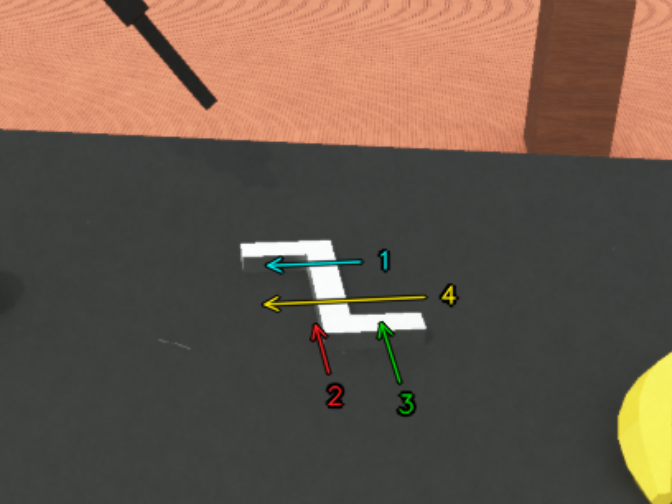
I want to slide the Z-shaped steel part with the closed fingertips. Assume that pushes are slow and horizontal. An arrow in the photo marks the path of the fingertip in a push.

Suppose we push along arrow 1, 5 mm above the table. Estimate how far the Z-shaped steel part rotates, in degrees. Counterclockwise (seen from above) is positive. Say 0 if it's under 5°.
37

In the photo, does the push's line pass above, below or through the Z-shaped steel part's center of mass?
Above it

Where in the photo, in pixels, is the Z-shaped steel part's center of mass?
(327, 291)

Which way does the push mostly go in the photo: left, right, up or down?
left

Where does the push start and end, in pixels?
From (360, 261) to (268, 265)
